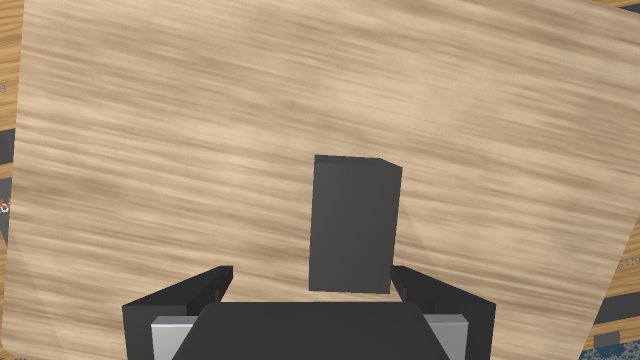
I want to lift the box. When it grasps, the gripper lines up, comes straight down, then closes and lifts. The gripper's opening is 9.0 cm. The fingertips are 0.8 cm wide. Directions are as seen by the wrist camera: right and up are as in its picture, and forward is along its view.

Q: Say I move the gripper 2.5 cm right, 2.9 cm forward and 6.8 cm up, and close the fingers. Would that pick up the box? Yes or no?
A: Yes

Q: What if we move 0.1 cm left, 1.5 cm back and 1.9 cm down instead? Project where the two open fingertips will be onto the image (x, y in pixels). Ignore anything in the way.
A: [222, 317] and [394, 316]

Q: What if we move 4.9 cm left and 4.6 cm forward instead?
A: [184, 251] and [307, 251]

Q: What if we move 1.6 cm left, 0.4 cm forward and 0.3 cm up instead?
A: [207, 264] and [361, 264]
